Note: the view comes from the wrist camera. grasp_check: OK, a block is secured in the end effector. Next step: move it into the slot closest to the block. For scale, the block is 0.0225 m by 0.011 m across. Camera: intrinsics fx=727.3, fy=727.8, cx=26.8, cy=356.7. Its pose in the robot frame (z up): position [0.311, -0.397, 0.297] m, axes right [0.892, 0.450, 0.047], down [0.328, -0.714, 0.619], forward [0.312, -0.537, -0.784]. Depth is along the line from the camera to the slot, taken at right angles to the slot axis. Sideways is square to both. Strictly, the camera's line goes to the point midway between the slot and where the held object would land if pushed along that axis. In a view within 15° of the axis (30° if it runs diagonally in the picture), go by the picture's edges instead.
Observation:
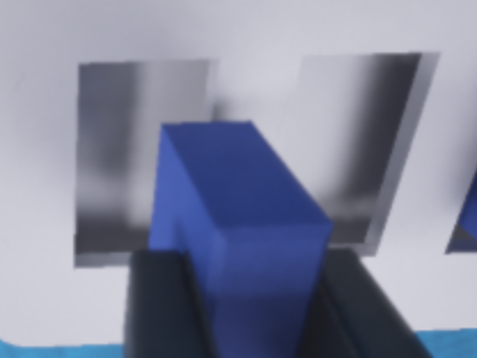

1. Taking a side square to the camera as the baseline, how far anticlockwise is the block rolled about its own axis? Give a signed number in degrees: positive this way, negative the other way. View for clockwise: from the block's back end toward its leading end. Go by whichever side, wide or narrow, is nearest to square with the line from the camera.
-29.8
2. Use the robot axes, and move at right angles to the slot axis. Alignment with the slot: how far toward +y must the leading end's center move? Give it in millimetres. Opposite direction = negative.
-0.4
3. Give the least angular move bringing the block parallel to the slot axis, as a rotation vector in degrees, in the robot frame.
[0, 0, 0]
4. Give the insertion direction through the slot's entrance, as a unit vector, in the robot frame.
[0.00, 0.00, -1.00]
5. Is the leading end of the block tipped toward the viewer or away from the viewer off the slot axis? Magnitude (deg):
0.0°
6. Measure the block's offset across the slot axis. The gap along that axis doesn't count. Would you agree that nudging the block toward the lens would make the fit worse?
No
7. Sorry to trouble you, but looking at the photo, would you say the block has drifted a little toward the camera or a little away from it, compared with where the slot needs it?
away
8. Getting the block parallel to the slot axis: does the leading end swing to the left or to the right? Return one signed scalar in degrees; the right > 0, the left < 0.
0.0
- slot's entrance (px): (139, 173)
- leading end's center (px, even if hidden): (192, 203)
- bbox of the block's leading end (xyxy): [151, 125, 239, 271]
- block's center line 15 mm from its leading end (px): (222, 262)
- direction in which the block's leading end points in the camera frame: [-0.05, -0.62, 0.78]
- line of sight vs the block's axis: 30.3°
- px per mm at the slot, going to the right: 7.8
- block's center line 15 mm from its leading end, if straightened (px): (222, 262)
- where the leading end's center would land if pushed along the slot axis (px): (187, 192)
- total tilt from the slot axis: 0.0°
